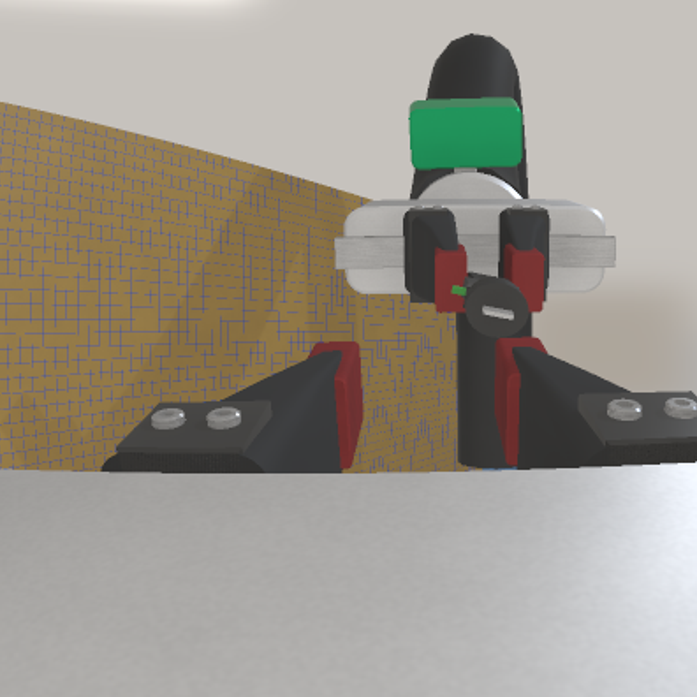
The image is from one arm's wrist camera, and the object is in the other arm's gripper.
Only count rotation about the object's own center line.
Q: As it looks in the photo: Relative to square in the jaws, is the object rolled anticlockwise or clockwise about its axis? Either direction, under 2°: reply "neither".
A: Clockwise

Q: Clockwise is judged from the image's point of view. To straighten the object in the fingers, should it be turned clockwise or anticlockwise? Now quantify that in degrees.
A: 11° anticlockwise

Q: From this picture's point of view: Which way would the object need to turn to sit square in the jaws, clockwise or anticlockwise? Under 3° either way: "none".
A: Anticlockwise

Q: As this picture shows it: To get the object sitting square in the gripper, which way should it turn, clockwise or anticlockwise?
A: Anticlockwise
